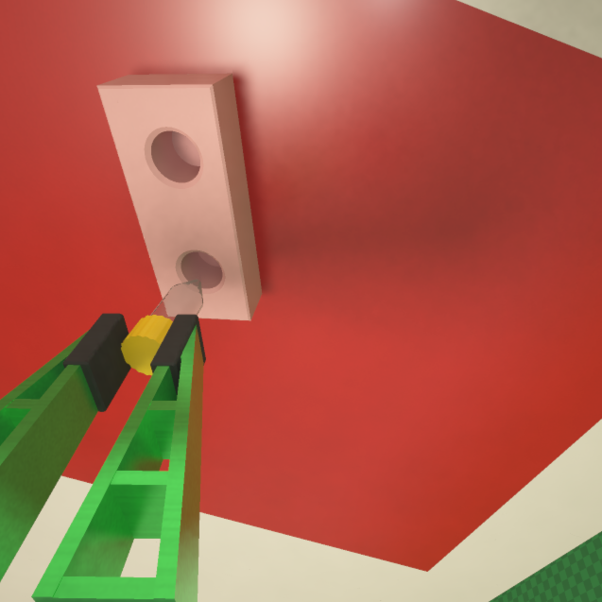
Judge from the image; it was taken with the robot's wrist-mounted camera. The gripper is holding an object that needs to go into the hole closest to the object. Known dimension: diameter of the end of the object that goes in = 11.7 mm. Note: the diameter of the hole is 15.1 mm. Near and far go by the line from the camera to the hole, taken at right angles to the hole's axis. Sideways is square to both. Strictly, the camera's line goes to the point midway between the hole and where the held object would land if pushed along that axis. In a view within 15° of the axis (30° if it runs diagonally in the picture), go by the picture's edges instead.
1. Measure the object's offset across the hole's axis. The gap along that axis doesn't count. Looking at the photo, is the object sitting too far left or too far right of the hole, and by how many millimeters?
Too far right, 1 mm

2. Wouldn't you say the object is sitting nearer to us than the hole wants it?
No
